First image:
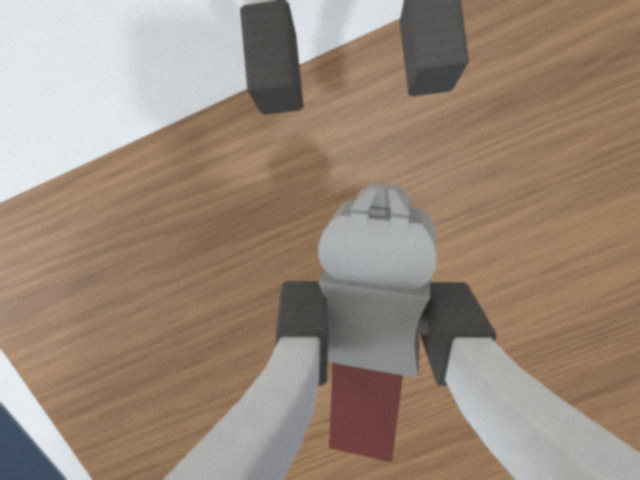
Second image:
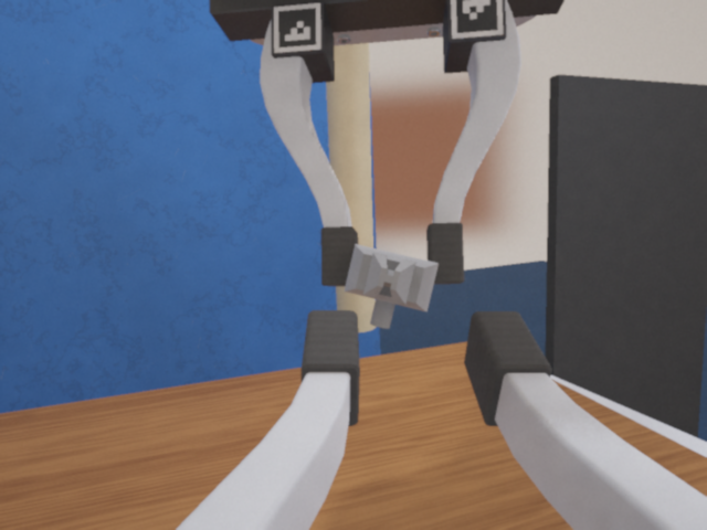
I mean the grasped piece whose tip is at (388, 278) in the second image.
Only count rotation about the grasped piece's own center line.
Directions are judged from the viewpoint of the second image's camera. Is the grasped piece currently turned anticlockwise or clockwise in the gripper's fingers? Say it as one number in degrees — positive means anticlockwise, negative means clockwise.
-15
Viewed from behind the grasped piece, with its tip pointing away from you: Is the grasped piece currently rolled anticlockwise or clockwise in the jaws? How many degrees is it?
15° anticlockwise
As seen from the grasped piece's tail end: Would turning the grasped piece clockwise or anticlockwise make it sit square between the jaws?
Clockwise
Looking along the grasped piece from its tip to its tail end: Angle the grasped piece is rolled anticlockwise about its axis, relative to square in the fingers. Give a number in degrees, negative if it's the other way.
-15
